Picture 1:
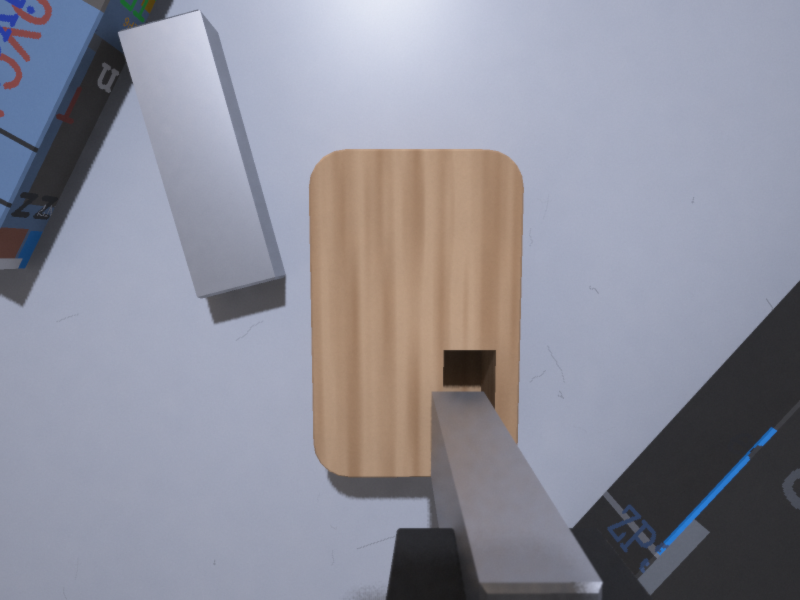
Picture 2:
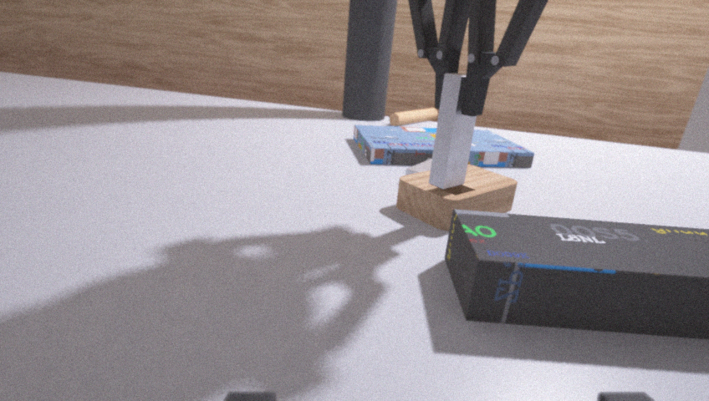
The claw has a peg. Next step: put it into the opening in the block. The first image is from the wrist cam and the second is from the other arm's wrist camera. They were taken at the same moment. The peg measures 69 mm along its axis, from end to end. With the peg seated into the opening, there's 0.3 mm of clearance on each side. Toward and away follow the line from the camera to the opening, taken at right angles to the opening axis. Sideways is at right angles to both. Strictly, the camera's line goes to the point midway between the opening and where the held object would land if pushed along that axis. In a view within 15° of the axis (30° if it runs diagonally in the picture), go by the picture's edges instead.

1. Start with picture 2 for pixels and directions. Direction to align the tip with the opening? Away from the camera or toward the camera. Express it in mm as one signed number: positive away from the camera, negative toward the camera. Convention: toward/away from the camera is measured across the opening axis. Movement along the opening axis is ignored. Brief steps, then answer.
Picture 2: tip at (446, 184), opening at (458, 189)
Picture 1: tip at (456, 433), opening at (469, 393)
Let g be the gap along the axis, d the offset away from picture 2's camera, and s the offset to the right in picture 2
s ≈ -7.9 mm
In picture 2 it looks 2.1 mm out along the axis: 0.95 g + 0.32 d = 2.1
In picture 1 it looks 7.1 mm out along the axis: 0.31 g - 0.94 d - 0.15 s = 7.1
Solving: g = 3.9 mm, d = -5.0 mm
=> 5.0
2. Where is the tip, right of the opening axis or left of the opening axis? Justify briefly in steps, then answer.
Tip at (446, 184), opening at (458, 189)
Gap along the axis ≈ 4.0 mm
Pushed straight in, it lands at (445, 190)
Its miss has a component of 12.4 px left
Scale that way ≈ 1.56 px/mm
Offset = 12.4 / 1.56 = 7.9 mm
=> Left
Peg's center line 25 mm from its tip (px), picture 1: (472, 482)
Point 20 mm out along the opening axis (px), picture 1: (483, 420)
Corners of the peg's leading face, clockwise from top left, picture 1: (434, 393), (480, 393), (479, 472), (433, 473)
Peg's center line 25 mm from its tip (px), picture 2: (452, 146)
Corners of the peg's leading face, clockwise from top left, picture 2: (429, 184), (449, 179), (462, 184), (442, 189)
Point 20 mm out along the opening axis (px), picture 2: (463, 160)
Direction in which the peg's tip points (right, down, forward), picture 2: [-0.07, 0.93, 0.37]
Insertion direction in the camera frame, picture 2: [-0.07, 0.93, 0.37]
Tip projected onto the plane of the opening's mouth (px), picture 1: (454, 427)
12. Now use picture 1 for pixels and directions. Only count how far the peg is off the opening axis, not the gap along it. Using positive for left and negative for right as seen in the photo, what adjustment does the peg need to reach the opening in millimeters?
-6.5 mm
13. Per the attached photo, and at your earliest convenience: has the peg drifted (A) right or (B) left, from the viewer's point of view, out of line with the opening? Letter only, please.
B
